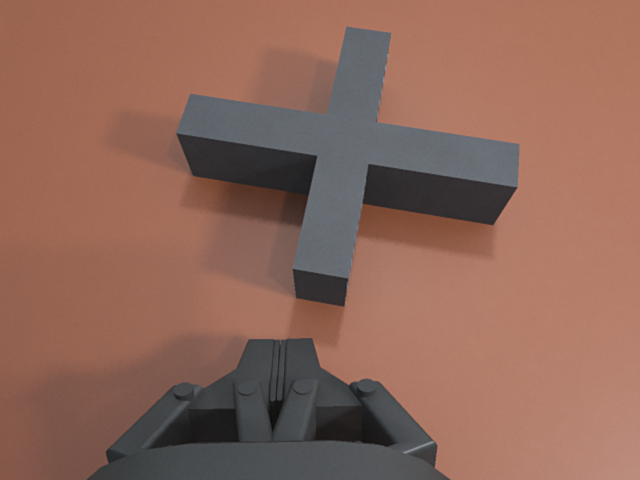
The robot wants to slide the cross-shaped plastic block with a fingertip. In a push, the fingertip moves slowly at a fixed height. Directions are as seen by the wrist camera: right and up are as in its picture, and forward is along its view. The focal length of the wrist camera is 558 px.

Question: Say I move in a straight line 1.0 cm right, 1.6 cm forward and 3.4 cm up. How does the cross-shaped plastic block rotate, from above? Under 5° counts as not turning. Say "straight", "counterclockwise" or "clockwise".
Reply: straight

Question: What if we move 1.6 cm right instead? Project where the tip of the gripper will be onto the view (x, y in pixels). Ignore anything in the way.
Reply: (339, 362)

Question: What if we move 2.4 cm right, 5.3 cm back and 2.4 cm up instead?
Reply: (393, 297)
